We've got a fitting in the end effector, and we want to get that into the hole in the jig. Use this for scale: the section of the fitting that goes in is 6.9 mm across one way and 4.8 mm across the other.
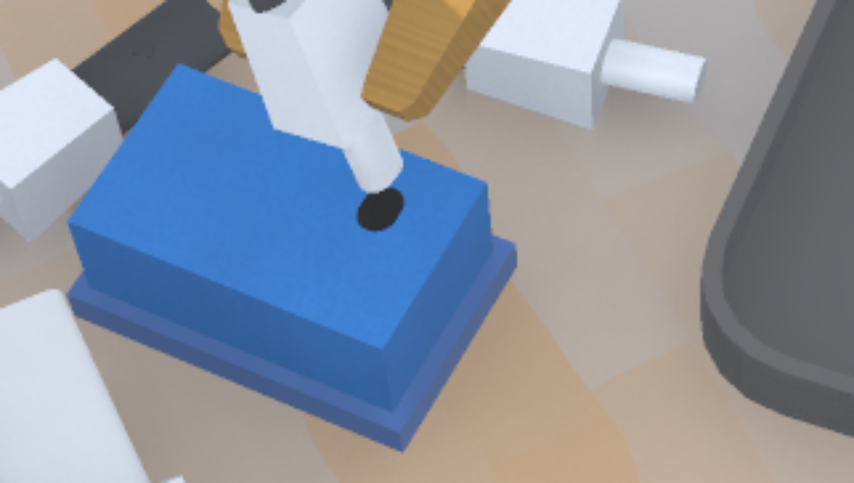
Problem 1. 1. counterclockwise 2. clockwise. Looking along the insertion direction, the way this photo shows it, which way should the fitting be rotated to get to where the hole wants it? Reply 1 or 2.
1
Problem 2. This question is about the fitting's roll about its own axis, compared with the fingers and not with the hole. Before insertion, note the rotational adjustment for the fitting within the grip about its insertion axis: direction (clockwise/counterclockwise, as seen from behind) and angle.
Counterclockwise, 7°
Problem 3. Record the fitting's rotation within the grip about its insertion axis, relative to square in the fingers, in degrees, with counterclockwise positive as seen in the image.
-7°
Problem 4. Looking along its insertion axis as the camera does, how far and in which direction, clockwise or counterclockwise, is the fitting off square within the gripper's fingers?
It's 7° clockwise off square in the fingers.
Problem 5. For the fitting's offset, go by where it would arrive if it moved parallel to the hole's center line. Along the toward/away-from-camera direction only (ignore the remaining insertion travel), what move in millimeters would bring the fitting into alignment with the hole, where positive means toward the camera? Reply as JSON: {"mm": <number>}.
{"mm": 0.9}
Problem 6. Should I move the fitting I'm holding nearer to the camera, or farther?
I should move it nearer.
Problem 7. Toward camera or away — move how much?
0.9 mm toward the camera.
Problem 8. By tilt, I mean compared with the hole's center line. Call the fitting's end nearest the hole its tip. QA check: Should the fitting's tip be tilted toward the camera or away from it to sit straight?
The tip should be tilted 11° away from the camera.
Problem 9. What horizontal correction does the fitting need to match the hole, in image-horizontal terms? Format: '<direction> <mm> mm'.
left 0.9 mm
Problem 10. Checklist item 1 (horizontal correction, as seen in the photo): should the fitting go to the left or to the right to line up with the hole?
Left
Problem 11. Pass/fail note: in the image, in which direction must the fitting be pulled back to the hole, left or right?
Left
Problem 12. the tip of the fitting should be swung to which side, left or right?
left
